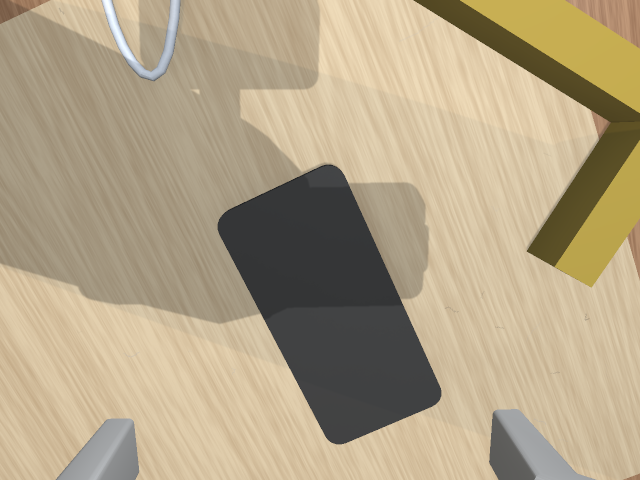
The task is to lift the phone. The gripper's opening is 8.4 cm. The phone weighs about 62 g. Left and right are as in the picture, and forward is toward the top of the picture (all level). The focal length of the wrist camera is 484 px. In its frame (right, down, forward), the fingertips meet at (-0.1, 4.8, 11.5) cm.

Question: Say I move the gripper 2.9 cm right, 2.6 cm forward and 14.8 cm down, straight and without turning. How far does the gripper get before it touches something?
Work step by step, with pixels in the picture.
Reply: Path of the gripper's tip: (314, 442) to (366, 222)
Height above the table: 13.7 cm to -1.1 cm
After 13.4 cm, a finger hits the phone at (263, 224).
Answer: About 13.4 cm

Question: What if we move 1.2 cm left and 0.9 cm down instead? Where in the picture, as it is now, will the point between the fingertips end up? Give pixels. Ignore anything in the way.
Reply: (268, 420)

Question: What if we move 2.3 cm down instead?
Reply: (314, 392)

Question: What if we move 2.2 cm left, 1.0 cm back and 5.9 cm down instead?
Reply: (252, 366)

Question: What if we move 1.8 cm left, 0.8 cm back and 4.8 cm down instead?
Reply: (261, 374)

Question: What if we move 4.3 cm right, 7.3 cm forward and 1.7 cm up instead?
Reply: (564, 125)

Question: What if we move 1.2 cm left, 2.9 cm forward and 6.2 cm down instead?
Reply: (278, 259)
